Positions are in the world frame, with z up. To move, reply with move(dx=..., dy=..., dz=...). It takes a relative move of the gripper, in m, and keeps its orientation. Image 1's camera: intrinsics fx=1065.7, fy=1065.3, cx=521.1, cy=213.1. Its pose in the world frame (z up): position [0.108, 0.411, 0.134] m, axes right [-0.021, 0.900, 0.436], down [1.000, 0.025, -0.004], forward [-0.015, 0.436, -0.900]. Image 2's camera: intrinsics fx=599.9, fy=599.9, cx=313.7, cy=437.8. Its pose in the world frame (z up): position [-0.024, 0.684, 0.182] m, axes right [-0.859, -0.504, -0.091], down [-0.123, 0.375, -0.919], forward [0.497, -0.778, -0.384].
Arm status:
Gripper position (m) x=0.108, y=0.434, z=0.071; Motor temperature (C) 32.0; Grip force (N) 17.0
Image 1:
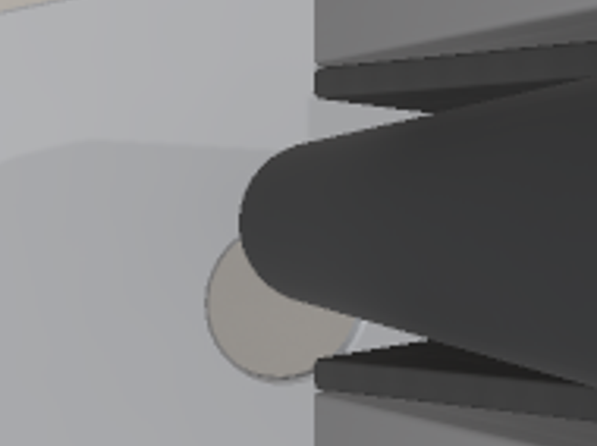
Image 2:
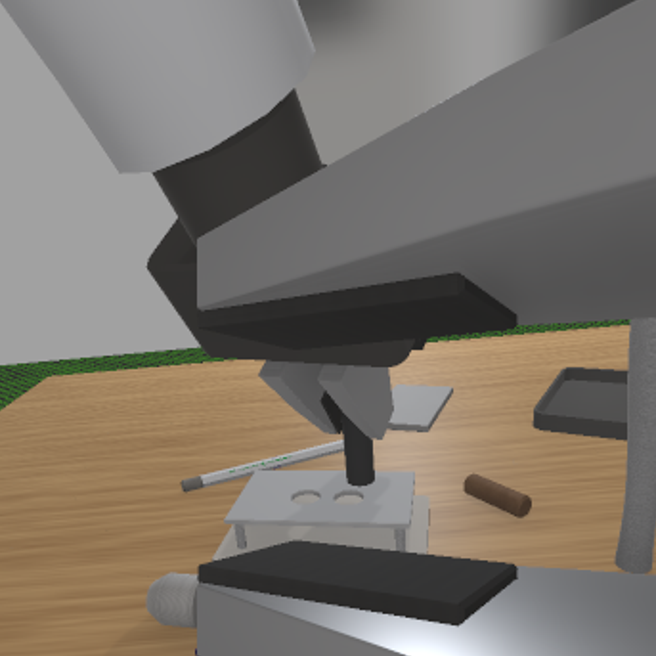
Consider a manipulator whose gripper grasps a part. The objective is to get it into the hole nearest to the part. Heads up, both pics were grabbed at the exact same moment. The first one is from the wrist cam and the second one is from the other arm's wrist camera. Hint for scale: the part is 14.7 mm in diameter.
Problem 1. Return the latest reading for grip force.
17.0 N
